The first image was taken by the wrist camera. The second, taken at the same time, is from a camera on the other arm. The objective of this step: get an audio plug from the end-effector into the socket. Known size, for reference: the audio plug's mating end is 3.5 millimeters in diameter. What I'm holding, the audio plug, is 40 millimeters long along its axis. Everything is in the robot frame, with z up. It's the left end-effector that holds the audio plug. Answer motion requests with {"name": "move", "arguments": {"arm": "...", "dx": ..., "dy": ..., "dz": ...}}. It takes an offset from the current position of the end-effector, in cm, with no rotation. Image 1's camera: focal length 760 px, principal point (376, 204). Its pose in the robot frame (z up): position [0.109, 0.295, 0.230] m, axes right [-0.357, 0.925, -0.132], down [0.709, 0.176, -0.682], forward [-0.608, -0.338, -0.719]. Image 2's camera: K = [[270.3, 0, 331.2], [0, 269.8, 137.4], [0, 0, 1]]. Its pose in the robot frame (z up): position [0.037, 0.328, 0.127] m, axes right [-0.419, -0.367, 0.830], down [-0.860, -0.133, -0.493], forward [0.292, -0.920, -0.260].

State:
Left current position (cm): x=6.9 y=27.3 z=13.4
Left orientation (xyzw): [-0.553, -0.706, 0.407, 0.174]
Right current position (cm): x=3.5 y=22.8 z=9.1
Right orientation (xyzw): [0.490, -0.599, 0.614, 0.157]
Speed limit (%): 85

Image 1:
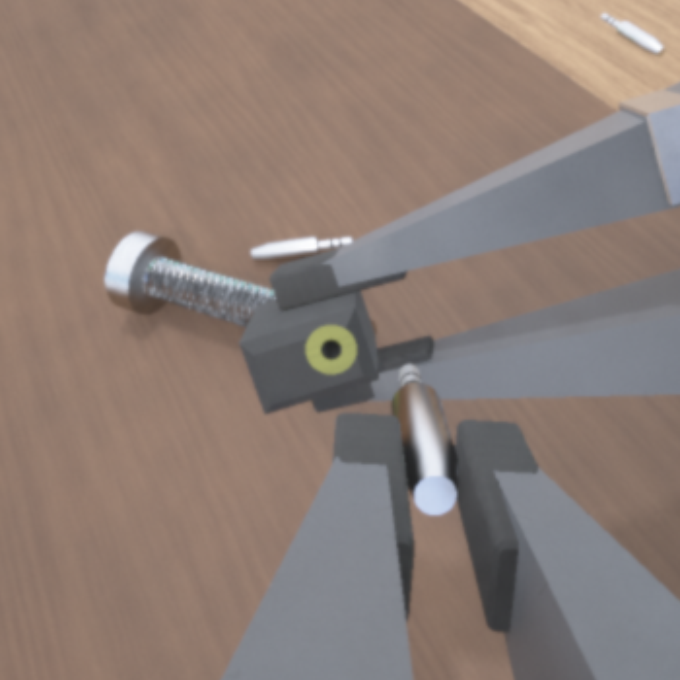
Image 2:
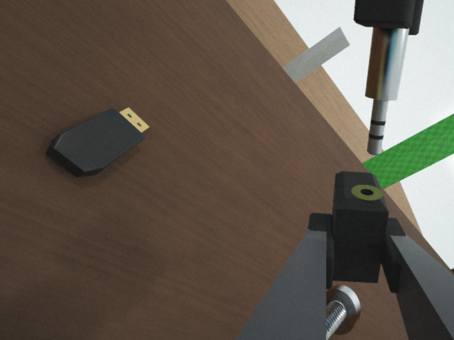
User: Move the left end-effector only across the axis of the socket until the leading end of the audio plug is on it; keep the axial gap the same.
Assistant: {"name": "move", "arguments": {"arm": "left", "dx": 0.7, "dy": -1.2, "dz": 0.0}}

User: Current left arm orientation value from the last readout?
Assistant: [-0.553, -0.706, 0.407, 0.174]
